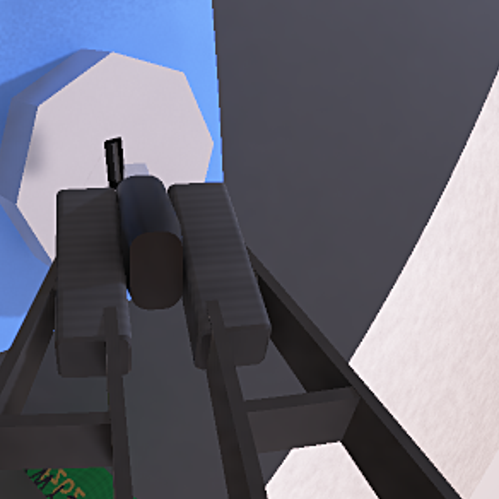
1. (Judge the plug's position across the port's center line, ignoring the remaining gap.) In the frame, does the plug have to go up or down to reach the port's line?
It has to go up in the frame.
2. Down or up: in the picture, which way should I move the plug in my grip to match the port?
up
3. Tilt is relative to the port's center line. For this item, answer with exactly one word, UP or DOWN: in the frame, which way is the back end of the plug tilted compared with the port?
DOWN
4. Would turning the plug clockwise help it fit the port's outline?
No.
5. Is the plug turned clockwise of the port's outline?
Yes.
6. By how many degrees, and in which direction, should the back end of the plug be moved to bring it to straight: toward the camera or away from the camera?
27°, away from the camera
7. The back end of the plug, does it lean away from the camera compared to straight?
No
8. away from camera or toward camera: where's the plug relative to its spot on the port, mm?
toward camera, 8.4 mm
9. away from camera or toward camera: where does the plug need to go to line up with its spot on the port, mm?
away from camera, 8.4 mm
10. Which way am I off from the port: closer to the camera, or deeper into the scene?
Closer to the camera.
